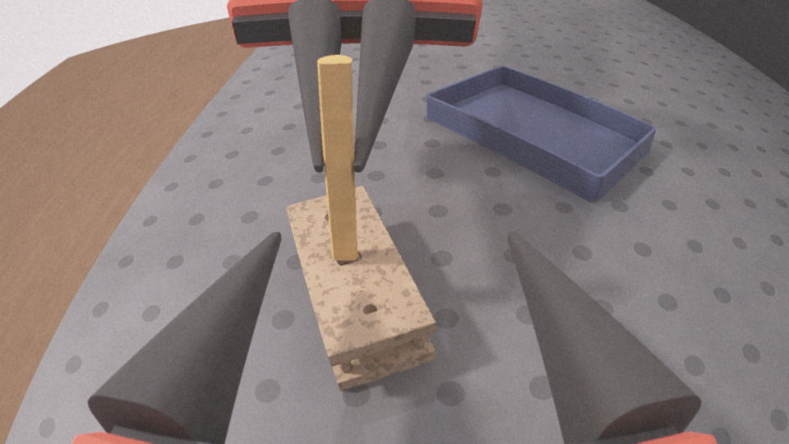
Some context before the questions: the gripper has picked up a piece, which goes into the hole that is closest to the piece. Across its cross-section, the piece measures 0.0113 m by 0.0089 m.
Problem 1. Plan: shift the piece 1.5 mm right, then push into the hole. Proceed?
No. Tilt the piece's rear end 5° left, pivoting on its tip. Roll it 19° counterclockwise, as seen from its rear end. Then make that move, and slide it straight in.
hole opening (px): (349, 258)
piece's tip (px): (345, 254)
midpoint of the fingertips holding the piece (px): (338, 168)
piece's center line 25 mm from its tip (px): (342, 210)
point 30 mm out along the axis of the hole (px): (339, 205)
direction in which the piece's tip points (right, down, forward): [-0.03, 0.77, 0.64]
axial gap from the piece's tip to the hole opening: 2.8 mm
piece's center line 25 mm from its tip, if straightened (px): (336, 211)
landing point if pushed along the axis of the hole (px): (345, 259)
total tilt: 5°
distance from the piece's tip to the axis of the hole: 1.5 mm
